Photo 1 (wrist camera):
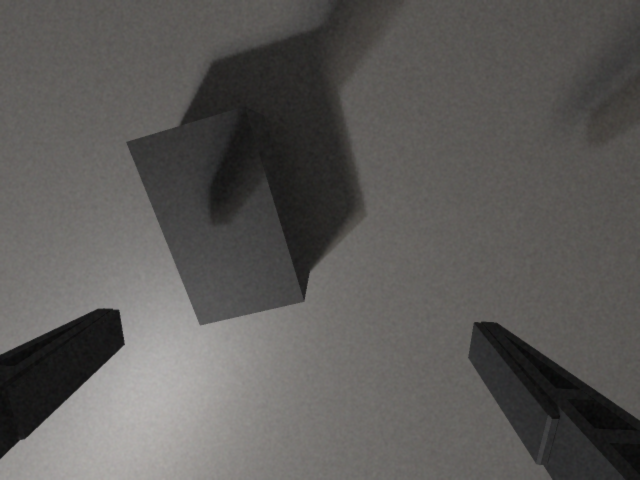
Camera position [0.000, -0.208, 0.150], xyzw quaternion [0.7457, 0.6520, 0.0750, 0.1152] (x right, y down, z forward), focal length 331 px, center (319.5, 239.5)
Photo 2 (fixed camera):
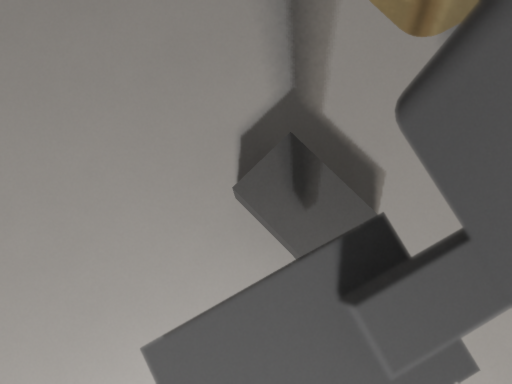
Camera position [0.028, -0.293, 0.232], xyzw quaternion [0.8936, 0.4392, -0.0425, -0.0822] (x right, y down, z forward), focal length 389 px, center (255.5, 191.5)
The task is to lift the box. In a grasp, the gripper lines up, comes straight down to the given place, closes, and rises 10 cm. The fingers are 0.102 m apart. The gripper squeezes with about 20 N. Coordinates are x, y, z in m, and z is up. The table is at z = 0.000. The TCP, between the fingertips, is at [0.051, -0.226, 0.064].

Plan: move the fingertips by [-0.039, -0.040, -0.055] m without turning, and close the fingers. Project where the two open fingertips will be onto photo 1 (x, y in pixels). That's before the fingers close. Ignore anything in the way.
[87, 191] and [322, 197]

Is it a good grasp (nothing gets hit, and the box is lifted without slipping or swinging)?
Yes.

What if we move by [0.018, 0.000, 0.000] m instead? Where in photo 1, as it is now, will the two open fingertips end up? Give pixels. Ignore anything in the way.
[140, 379] and [471, 393]

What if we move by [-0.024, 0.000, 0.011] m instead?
[66, 265] and [487, 278]

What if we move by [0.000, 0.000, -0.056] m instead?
[197, 263] and [420, 270]

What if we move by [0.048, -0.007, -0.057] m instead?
[208, 354] and [412, 362]

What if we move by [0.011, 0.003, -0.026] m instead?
[180, 315] and [450, 325]

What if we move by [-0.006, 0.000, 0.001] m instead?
[116, 309] and [470, 322]

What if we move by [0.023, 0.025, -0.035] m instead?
[249, 326] and [502, 336]
